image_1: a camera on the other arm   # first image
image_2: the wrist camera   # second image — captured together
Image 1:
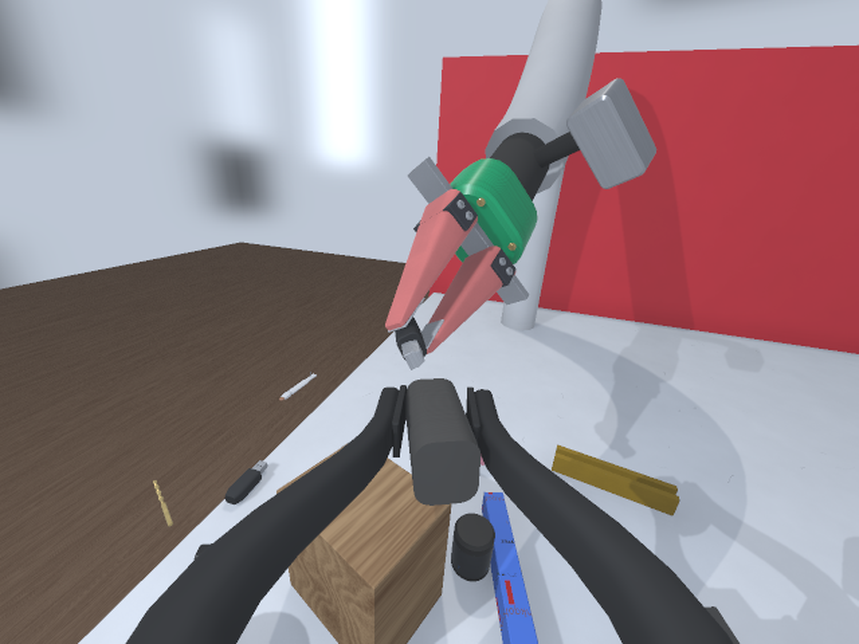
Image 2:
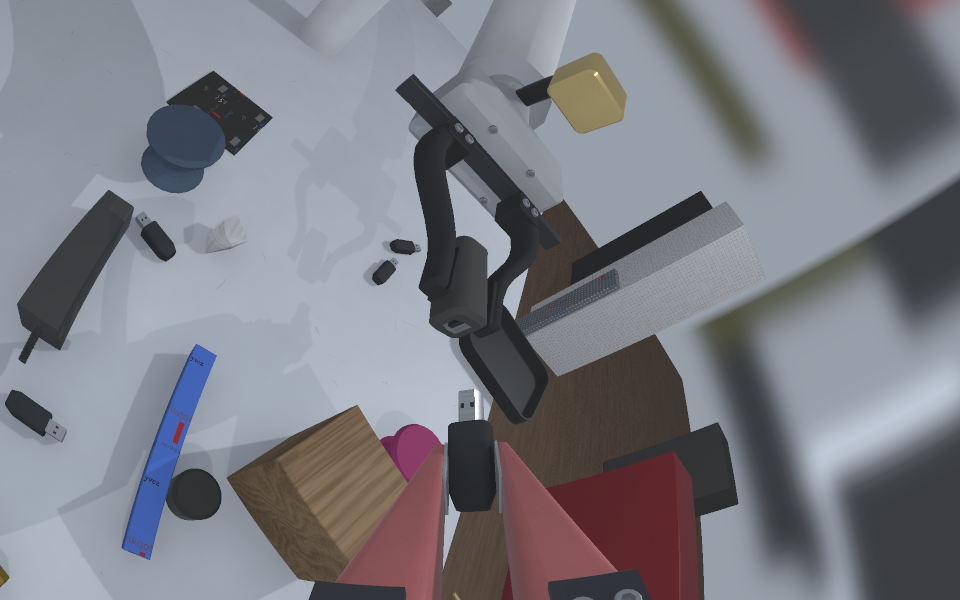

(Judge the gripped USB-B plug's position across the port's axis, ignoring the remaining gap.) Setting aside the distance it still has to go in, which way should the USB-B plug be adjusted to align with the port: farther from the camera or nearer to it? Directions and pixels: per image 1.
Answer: Farther
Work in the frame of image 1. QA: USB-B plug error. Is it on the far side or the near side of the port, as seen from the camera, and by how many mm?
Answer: Near side, 5.5 mm
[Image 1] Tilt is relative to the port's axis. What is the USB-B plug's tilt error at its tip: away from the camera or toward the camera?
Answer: The tip is off by 3° away from the camera.
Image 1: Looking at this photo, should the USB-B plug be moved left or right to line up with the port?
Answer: It should be moved right.
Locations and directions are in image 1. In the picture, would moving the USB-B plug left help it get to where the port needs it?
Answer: No
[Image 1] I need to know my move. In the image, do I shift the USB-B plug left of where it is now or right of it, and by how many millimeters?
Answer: Right of it, 2.8 mm
